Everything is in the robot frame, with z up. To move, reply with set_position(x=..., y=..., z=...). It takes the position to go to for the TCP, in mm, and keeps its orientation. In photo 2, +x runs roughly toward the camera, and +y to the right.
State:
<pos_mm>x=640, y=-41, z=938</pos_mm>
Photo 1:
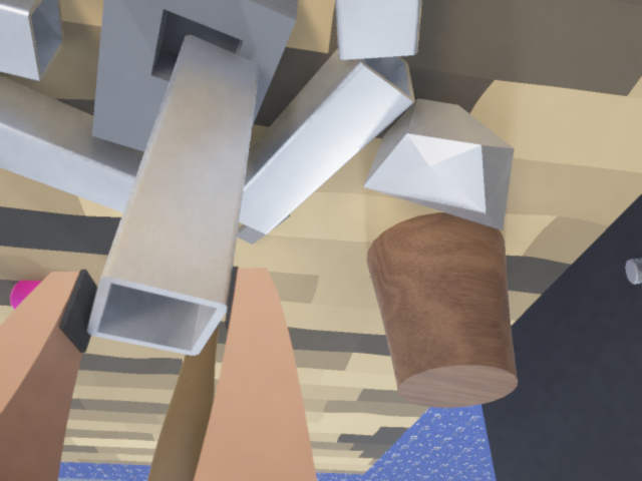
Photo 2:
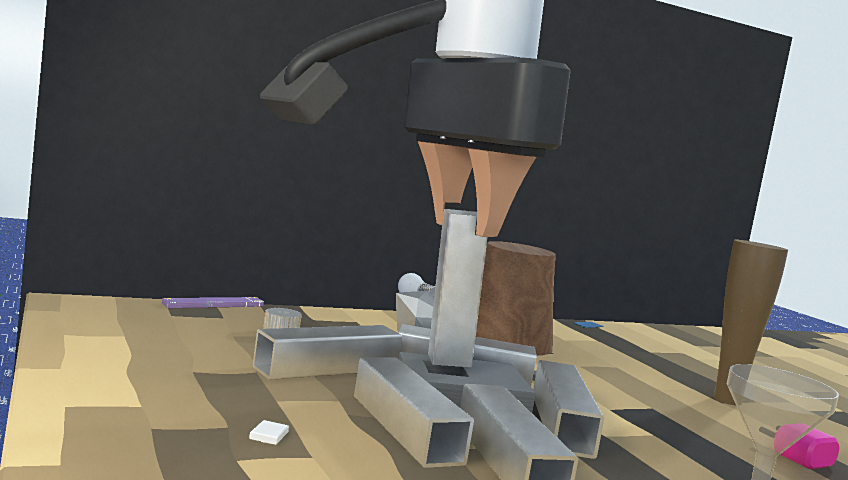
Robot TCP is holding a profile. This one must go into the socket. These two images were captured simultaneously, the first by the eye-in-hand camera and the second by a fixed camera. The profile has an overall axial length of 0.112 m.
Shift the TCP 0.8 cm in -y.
set_position(x=640, y=-49, z=938)
